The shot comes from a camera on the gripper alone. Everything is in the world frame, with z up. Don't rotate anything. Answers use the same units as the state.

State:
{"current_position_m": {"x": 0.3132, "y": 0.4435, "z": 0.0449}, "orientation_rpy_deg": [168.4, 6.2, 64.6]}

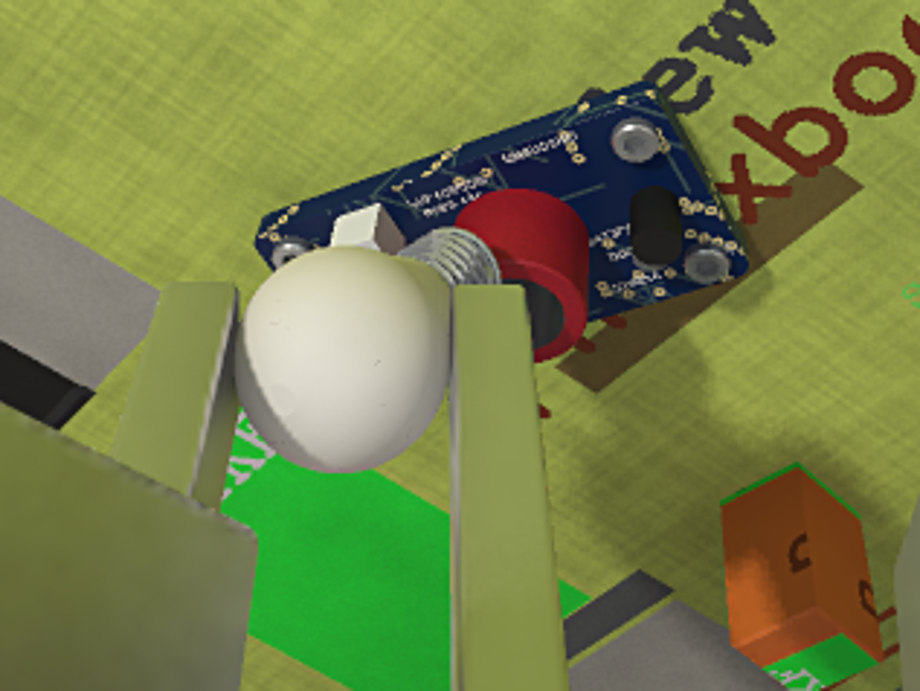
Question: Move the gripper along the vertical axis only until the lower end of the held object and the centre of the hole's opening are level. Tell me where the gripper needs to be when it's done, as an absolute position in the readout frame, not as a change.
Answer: {"x": 0.3132, "y": 0.4435, "z": 0.0414}
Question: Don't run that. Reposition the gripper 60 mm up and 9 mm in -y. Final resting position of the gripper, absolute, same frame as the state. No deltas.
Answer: {"x": 0.3132, "y": 0.4345, "z": 0.1049}
